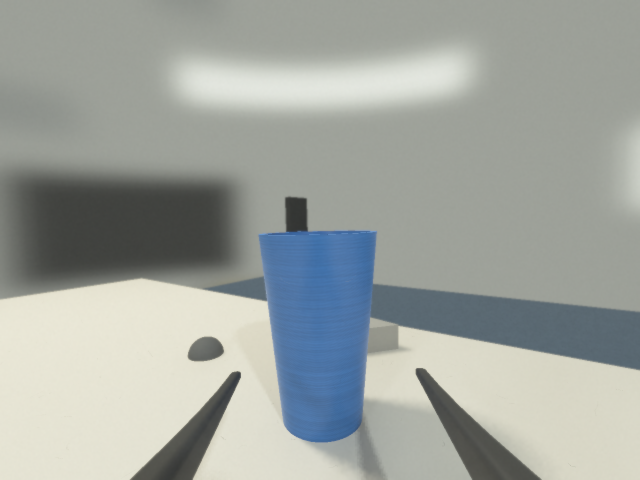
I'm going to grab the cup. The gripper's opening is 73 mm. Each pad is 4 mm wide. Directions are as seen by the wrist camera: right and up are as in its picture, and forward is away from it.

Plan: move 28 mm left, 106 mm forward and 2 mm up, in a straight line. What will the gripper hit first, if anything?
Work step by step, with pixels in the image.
Path of the gripper's tip: (327, 373) to (286, 311)
Height above the table: 55 mm to 51 mm
After 50 mm, a finger hits the cup at (367, 333).
Answer: The cup

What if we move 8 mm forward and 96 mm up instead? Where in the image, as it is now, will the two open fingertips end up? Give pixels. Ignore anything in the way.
(245, 151) and (409, 146)

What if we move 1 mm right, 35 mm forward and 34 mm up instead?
(259, 283) and (396, 280)

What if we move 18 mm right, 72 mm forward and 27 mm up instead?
(297, 286) and (409, 283)

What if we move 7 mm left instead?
(225, 374) and (399, 371)

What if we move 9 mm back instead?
(235, 385) and (422, 381)

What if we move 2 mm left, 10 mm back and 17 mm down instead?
(230, 429) and (419, 425)

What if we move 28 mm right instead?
(308, 374) and (483, 371)

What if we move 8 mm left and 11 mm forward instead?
(230, 364) and (390, 361)
